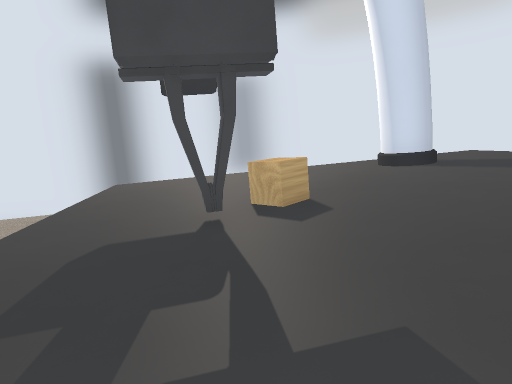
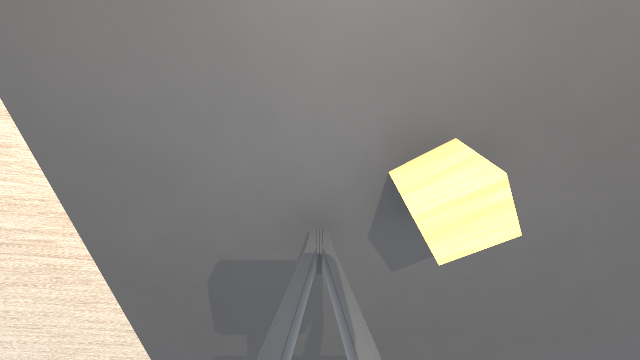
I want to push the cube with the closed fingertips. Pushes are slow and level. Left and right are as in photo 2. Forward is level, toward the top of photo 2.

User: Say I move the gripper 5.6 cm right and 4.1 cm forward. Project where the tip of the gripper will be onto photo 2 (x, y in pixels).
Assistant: (413, 188)

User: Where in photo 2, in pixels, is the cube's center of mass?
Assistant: (447, 200)

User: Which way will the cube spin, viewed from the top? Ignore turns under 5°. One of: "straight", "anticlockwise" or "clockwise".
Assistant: clockwise

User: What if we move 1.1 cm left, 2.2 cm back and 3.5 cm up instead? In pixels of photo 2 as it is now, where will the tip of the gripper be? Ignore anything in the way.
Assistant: (301, 308)
